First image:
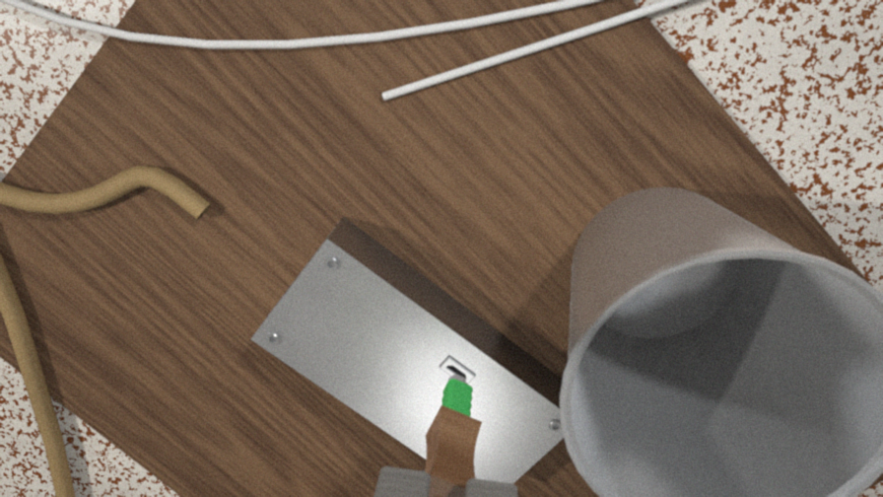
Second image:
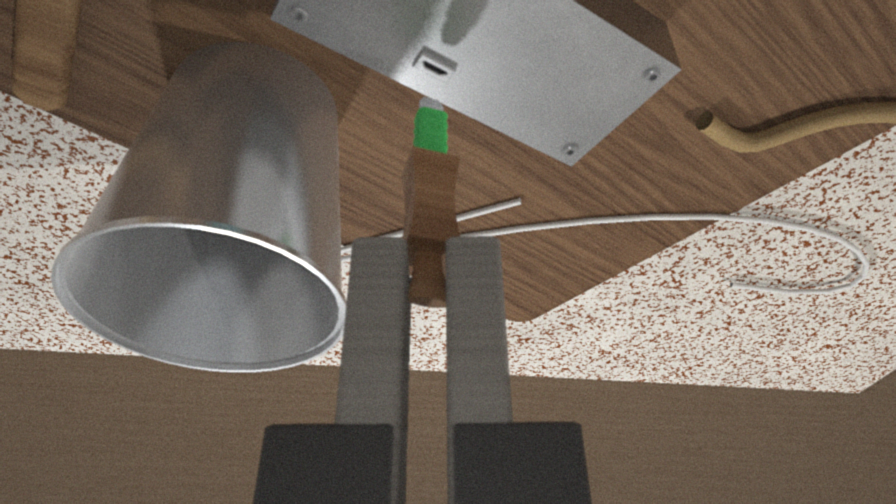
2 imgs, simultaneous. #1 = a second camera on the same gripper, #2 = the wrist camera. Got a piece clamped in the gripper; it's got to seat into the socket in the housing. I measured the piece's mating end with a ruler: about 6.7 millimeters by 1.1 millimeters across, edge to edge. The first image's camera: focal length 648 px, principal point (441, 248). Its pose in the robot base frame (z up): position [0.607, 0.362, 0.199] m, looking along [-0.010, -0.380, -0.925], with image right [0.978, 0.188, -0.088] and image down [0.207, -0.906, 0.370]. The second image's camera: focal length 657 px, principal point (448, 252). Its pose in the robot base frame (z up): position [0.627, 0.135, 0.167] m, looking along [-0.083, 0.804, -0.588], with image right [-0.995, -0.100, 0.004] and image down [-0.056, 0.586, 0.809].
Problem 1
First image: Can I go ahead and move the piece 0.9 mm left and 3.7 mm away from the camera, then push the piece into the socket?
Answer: Not yet. Twist the piece 15° clockwise, as seen from its tail end. Then make that move, and slide it straight in.
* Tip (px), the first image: (459, 376)
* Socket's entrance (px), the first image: (457, 372)
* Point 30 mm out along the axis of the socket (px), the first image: (450, 431)
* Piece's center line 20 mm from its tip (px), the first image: (454, 417)
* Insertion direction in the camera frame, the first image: [0.09, -0.37, 0.92]
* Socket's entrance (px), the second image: (434, 69)
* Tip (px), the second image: (431, 99)
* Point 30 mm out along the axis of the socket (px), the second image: (433, 148)
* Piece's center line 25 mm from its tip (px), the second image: (430, 167)
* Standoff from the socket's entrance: 7.8 mm
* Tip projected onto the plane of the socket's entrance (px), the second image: (431, 80)
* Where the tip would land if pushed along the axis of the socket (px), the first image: (461, 362)
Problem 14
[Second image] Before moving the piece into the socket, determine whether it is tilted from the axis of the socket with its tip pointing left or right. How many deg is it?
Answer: 0°
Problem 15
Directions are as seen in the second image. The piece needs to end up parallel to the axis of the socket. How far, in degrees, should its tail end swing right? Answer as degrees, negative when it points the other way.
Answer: 0
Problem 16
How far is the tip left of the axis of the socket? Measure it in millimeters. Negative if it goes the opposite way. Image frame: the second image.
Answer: 0.7
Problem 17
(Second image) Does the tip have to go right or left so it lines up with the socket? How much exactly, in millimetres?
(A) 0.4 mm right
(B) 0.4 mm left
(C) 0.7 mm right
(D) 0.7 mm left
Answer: C
